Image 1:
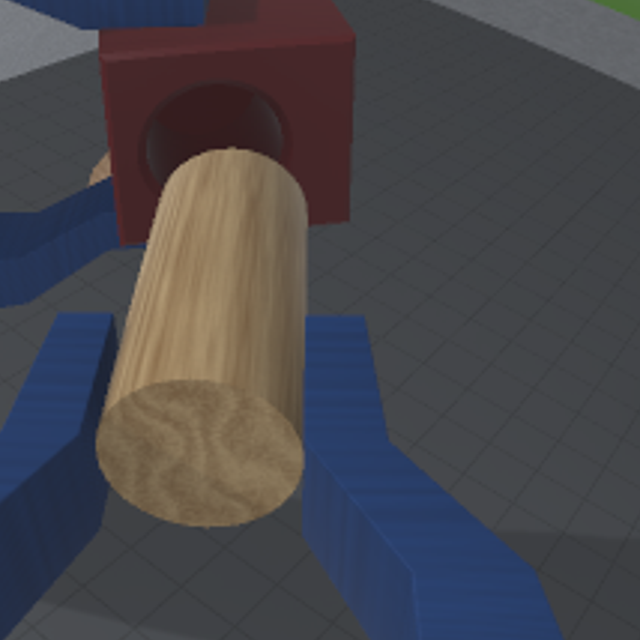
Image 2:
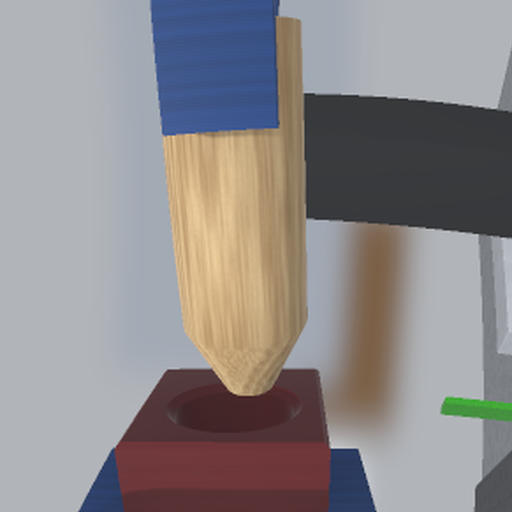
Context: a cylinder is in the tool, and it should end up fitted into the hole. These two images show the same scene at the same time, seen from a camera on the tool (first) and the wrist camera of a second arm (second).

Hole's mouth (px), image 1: [215, 151]
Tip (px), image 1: [239, 173]
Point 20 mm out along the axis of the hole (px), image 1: [228, 199]
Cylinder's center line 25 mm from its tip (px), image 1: [229, 236]
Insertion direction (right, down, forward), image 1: [-0.19, -0.58, 0.79]
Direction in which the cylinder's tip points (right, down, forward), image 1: [0.02, -0.57, 0.82]
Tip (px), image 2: [250, 383]
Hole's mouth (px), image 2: [233, 404]
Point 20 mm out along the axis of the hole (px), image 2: [230, 323]
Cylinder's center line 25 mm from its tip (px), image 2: [243, 288]
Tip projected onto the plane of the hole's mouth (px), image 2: [250, 398]
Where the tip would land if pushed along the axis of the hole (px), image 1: [236, 165]
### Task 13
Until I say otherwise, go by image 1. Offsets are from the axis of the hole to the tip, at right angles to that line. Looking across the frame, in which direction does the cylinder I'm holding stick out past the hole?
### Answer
To the right.
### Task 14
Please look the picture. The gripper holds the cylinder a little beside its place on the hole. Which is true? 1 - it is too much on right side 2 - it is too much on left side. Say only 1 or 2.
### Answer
1
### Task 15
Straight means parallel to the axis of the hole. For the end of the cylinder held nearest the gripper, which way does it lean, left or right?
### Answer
left
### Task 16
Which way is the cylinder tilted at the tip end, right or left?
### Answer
Right
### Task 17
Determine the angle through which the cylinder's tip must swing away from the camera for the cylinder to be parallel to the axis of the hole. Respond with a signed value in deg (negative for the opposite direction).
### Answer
-3.9
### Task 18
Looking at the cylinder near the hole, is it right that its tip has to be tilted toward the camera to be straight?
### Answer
Yes
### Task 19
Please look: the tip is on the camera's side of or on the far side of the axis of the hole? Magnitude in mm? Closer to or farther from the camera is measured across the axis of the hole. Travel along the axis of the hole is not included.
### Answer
4.5 mm to the far side
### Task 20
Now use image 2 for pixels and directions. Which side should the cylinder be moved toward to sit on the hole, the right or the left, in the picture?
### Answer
left
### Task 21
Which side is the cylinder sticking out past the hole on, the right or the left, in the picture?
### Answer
right
